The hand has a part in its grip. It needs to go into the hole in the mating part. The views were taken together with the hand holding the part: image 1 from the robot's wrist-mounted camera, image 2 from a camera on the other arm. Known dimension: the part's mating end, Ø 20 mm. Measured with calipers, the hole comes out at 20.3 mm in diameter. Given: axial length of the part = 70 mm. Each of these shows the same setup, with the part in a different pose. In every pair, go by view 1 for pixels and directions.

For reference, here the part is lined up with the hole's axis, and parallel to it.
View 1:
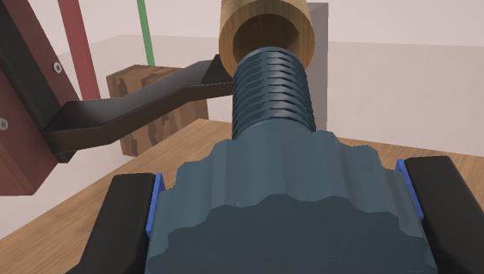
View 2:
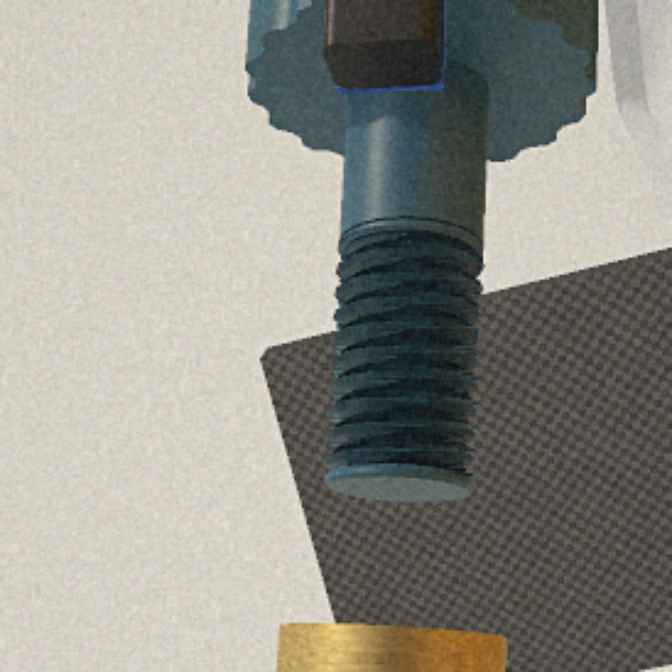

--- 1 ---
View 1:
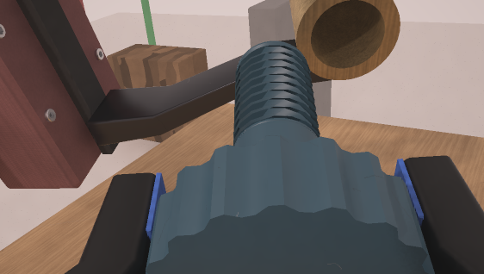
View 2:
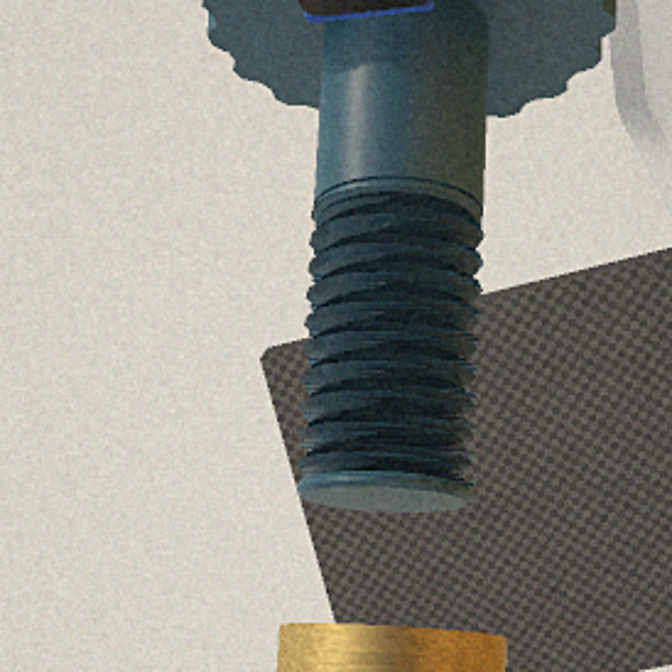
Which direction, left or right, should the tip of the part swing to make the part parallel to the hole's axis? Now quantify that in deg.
left, 1°

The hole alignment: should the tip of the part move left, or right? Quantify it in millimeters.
right, 21.6 mm

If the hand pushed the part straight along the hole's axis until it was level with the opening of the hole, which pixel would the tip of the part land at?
[269, 48]

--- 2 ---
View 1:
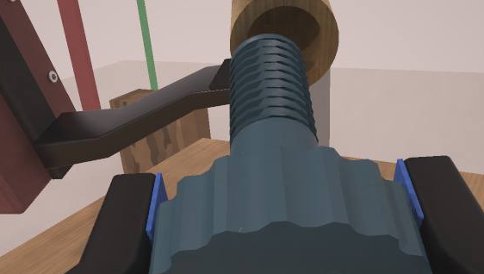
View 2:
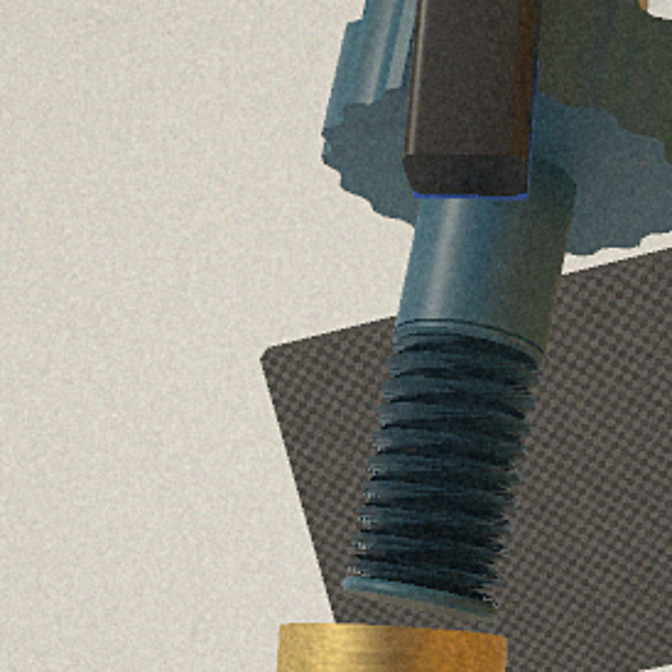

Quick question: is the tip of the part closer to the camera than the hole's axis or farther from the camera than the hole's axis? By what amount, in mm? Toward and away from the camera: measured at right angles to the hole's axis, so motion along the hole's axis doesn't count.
farther, 3.4 mm

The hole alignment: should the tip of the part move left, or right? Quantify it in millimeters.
right, 5.1 mm

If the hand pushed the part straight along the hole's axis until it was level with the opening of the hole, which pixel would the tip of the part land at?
[265, 60]
